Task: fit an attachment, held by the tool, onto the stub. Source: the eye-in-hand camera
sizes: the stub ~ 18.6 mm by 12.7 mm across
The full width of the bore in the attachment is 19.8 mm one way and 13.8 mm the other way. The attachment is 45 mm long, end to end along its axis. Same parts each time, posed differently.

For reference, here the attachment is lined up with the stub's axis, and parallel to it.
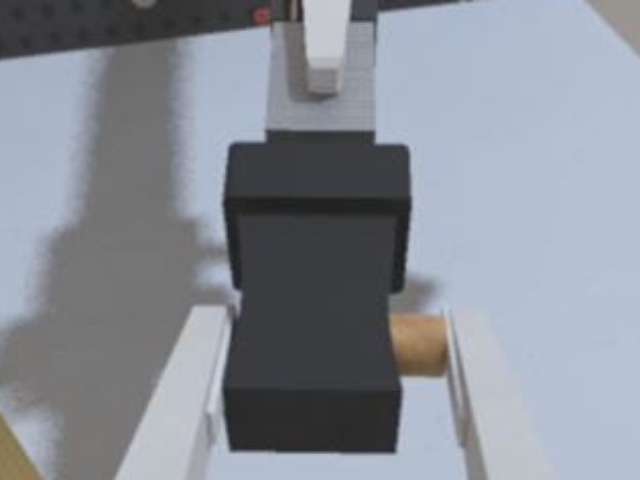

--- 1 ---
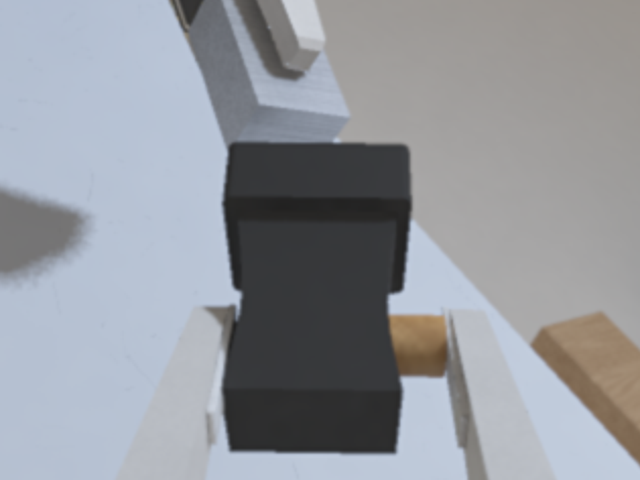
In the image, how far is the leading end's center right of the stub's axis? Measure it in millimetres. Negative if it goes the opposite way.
+1.4

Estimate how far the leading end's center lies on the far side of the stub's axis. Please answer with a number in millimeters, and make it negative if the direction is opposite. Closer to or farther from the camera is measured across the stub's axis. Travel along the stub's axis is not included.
-1.6

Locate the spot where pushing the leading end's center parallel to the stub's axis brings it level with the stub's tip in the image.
[295, 127]

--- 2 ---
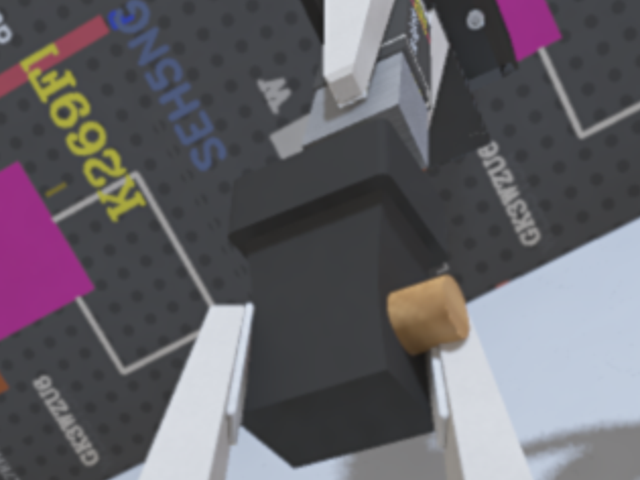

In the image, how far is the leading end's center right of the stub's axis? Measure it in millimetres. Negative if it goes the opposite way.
-3.2

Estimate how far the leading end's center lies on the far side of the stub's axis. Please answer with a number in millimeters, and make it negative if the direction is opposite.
+2.3

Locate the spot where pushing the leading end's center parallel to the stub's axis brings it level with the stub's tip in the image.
[344, 166]

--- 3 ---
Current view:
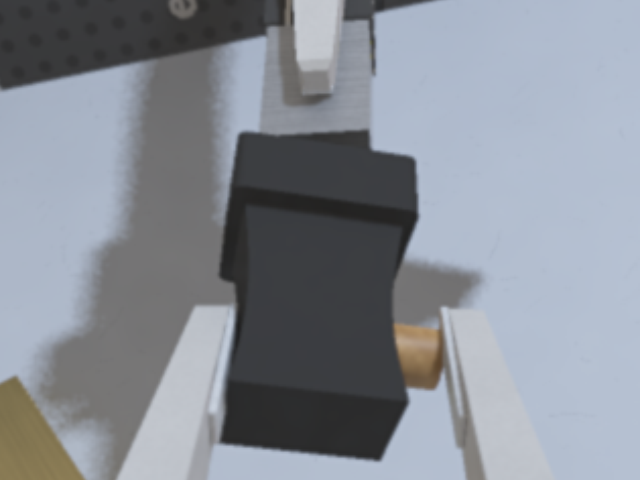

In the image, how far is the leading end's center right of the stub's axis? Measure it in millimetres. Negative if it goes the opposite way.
0.0

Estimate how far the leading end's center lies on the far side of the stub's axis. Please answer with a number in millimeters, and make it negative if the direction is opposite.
+0.2

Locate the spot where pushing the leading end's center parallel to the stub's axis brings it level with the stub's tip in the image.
[317, 161]

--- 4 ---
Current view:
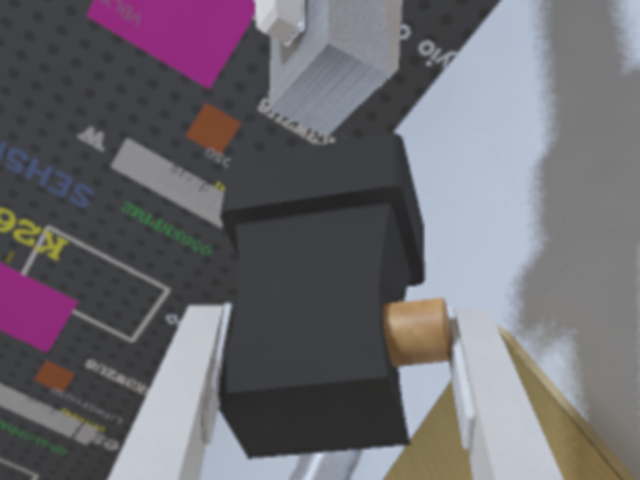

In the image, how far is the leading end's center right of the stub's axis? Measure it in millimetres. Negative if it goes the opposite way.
+0.1

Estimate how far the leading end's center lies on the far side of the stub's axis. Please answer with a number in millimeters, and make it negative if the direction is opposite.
+3.6

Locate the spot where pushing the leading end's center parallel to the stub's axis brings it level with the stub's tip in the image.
[328, 107]

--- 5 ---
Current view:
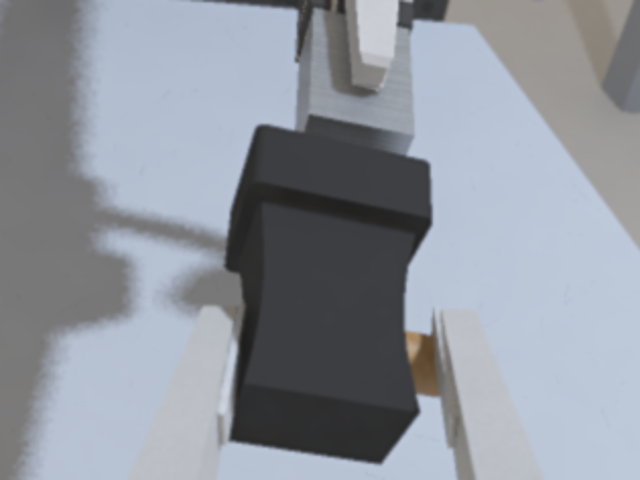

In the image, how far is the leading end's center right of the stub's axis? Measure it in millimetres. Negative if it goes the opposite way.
-4.3

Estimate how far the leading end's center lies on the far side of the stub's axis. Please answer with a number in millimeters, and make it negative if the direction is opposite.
-2.0

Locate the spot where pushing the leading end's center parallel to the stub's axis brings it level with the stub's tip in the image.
[328, 142]

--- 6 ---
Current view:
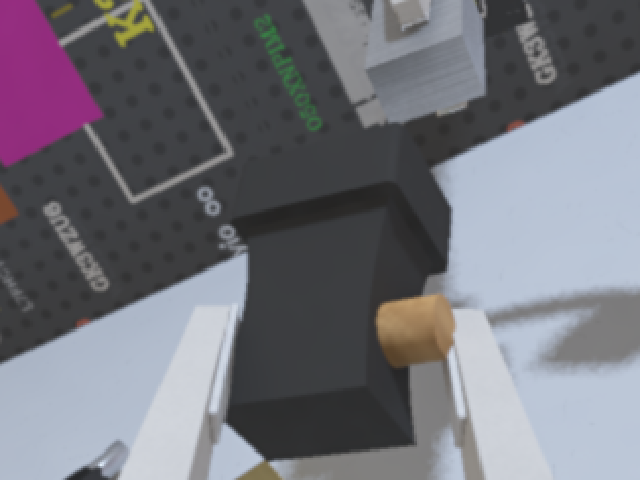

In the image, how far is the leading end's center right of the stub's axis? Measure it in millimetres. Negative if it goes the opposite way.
-11.5

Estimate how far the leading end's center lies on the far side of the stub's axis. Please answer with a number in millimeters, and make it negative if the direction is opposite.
+4.7

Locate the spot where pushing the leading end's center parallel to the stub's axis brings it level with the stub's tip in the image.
[360, 99]

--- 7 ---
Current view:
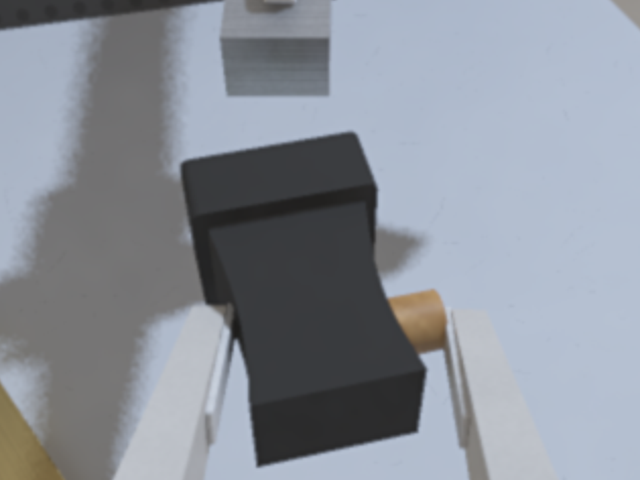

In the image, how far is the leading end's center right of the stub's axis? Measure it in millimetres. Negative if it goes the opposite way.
+1.1

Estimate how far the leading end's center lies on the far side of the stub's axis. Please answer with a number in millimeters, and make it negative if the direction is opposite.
+6.9

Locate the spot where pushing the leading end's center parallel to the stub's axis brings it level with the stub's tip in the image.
[279, 99]
